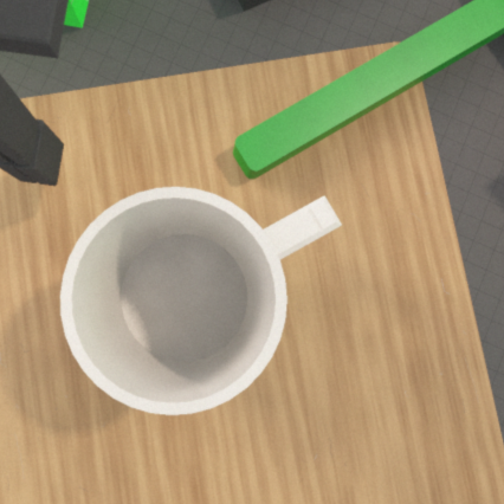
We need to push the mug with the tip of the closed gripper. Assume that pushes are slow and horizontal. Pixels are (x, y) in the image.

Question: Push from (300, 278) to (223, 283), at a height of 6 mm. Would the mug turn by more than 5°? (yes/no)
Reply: no
